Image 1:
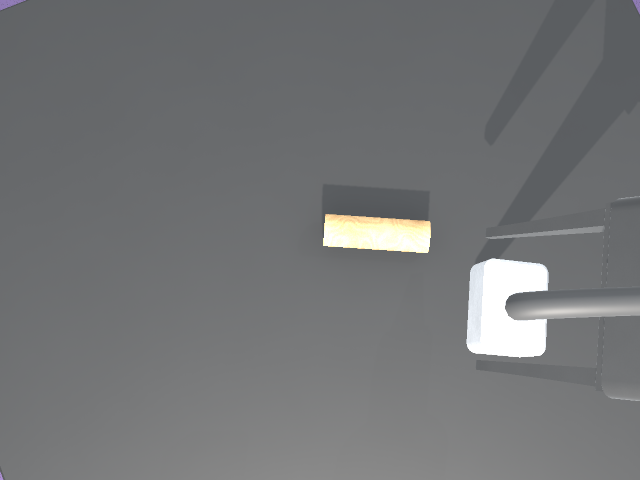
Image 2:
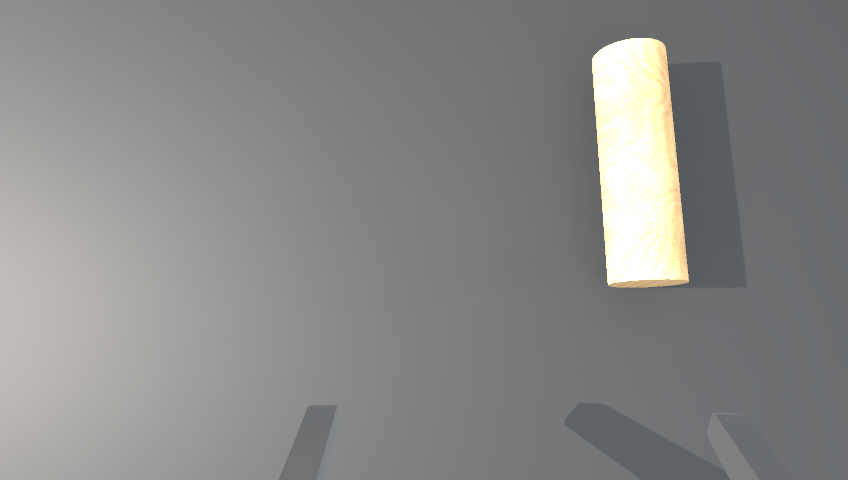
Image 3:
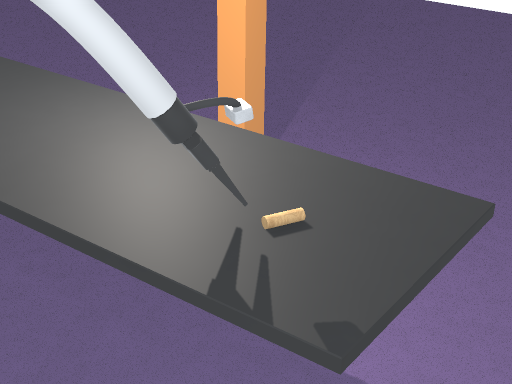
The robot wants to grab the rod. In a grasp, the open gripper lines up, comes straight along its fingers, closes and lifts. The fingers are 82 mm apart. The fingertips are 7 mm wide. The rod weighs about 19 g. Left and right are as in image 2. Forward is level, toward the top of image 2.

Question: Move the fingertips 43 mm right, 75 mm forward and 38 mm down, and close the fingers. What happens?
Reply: It's held firmly, and lifts cleanly.

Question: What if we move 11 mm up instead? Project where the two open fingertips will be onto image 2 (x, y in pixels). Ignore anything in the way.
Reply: (329, 421) and (735, 430)

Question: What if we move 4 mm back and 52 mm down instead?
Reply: (369, 409) and (633, 415)

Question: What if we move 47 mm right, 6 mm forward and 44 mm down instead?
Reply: (520, 376) and (798, 382)

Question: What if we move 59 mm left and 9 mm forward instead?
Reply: (89, 373) and (442, 380)

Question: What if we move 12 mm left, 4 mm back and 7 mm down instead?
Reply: (293, 426) and (643, 434)

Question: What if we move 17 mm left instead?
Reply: (265, 414) and (632, 422)

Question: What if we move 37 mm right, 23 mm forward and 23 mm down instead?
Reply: (493, 316) and (802, 321)

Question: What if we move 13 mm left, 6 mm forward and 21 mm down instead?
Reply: (305, 383) and (619, 389)
